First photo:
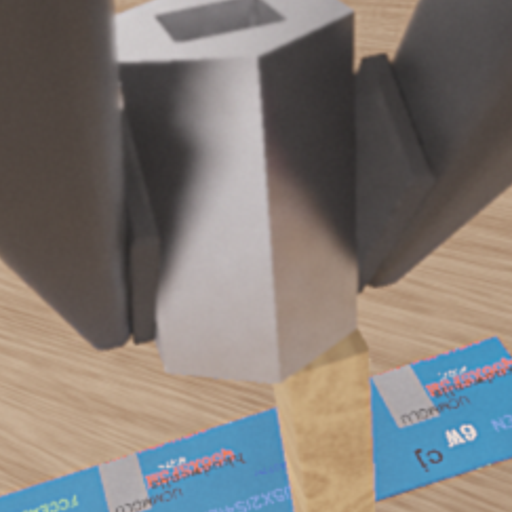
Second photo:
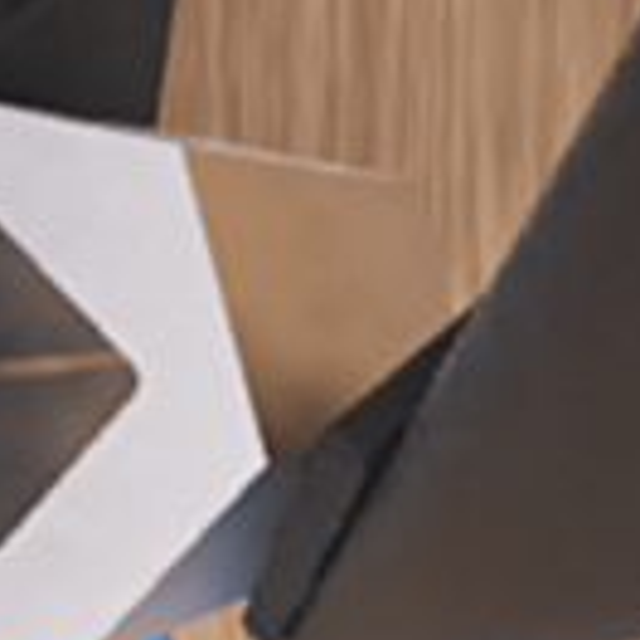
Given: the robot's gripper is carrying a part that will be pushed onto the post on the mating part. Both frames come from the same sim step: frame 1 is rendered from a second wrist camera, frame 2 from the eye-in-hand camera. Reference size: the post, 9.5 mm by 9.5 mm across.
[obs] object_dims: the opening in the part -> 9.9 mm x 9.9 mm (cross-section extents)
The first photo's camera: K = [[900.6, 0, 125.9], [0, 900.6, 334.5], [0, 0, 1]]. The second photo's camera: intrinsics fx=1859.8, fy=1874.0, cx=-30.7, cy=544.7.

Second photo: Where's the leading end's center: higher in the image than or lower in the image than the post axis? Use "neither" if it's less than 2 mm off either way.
lower
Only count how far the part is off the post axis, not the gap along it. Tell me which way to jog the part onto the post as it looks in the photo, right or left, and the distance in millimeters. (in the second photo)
Left, 5 millimeters
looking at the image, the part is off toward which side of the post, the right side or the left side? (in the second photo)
the right side
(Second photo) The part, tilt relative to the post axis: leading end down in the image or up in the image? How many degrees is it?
4° up
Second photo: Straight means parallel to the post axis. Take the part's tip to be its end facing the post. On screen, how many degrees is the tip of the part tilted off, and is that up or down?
4°, up
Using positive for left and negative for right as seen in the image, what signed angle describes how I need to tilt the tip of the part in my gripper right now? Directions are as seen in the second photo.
13°
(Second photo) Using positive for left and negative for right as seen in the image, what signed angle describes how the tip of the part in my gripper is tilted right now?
-13°
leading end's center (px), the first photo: [246, 322]
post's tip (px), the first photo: [313, 334]
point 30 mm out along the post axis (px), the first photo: [290, 114]
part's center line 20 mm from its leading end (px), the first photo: [230, 152]
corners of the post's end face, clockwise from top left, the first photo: [260, 318], [338, 293], [370, 351], [287, 377]
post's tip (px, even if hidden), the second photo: [192, 262]
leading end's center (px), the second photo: [267, 351]
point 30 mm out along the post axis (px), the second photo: [85, 202]
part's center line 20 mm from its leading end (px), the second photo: [118, 368]
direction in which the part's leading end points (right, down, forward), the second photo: [0.48, -0.13, 0.87]
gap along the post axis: 5 mm
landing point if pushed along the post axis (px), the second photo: [277, 355]
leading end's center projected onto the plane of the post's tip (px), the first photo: [251, 351]
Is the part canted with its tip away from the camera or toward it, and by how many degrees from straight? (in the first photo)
Tip toward the camera, 13°
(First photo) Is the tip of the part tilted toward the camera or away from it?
toward
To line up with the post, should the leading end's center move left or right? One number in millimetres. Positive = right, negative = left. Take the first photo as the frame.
+7
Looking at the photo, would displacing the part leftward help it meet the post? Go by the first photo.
No
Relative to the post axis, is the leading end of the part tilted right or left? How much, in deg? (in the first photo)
4° left
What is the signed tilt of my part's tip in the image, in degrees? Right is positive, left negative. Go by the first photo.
-4°
